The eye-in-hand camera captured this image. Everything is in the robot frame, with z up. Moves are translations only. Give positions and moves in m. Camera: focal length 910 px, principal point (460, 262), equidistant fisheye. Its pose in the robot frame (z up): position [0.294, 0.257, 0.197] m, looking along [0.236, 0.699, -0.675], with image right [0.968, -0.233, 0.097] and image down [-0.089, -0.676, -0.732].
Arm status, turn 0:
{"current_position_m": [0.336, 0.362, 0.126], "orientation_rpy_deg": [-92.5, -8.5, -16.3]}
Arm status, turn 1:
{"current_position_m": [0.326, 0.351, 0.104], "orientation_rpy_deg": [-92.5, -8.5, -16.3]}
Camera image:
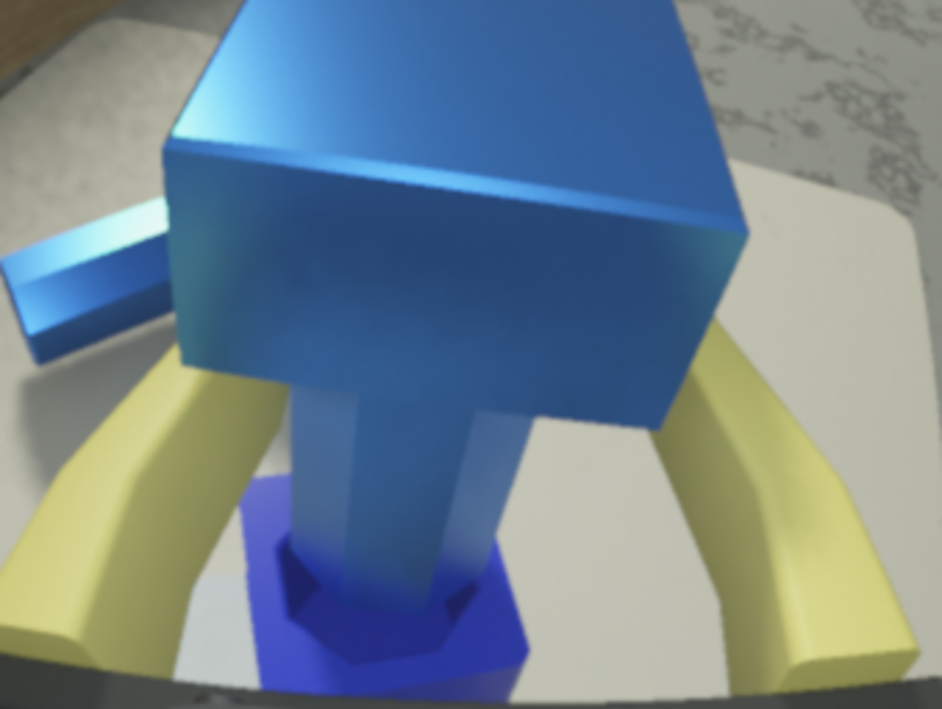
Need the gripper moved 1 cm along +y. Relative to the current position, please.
[0.000, 0.010, 0.000]
